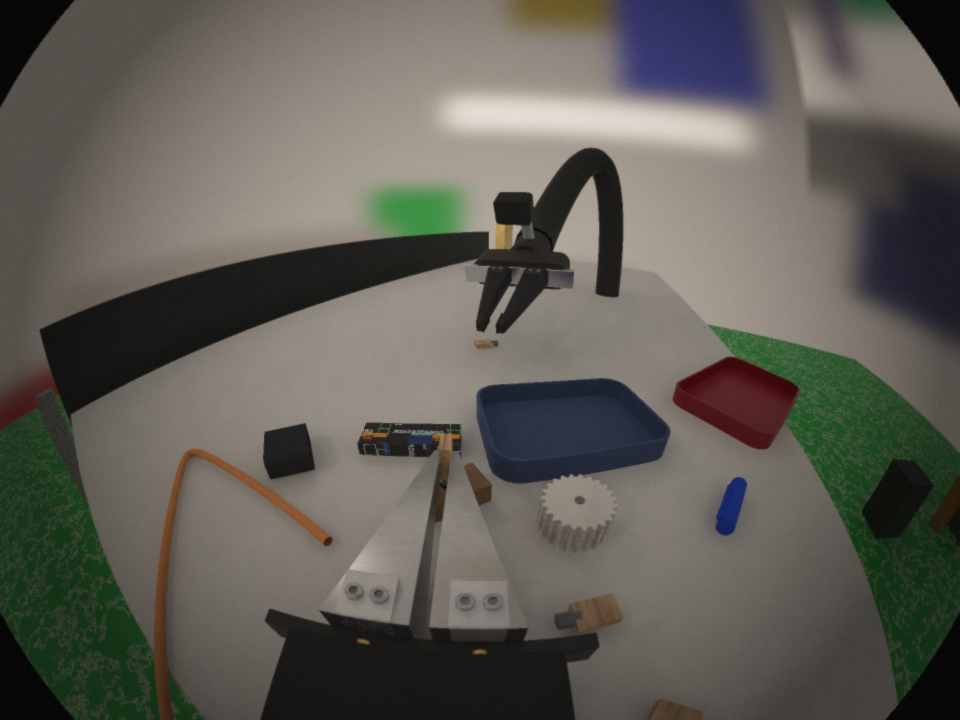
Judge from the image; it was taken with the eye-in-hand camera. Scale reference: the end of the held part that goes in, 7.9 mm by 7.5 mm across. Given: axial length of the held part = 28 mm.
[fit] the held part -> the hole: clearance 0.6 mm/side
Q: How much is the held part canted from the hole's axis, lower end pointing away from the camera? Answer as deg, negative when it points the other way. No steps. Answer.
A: 0.0
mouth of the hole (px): (447, 484)
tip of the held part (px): (447, 481)
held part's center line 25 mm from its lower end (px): (445, 446)
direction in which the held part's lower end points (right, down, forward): [-0.02, 0.92, 0.39]
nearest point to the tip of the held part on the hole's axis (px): (447, 481)
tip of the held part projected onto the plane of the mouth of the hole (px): (447, 484)
